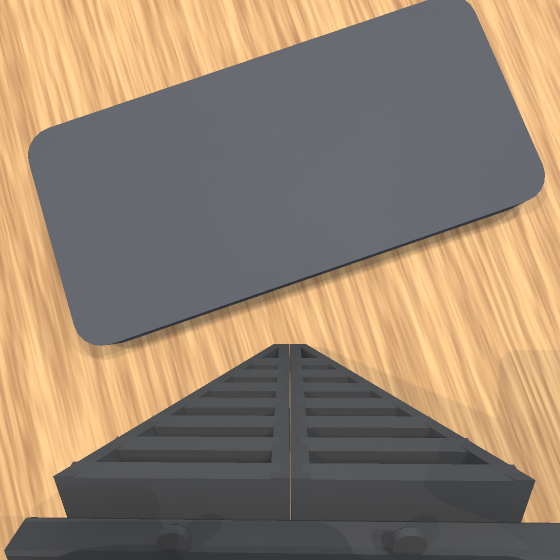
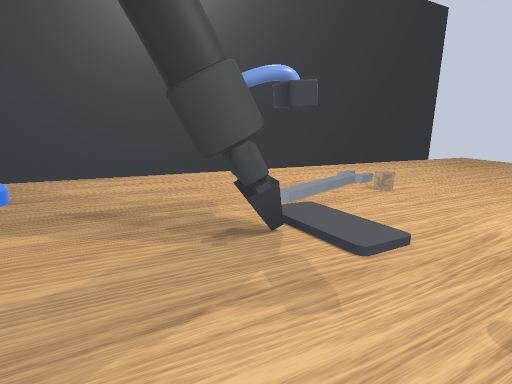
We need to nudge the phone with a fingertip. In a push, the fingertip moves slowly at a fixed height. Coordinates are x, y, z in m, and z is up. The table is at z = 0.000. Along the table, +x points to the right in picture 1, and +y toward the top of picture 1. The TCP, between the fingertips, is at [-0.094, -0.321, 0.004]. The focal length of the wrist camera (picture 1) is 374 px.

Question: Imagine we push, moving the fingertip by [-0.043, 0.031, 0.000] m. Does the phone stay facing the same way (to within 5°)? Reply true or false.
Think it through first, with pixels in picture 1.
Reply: The push goes from [289, 363] to [150, 260].
In picture 1, it goes mostly left.
The center of mass is at [281, 169].
The push's line passes below the center of mass.
Pushing left, below the center of mass, turns it clockwise.
Answer: false

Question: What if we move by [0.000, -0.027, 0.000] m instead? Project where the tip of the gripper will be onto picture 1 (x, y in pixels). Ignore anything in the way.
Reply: [290, 459]
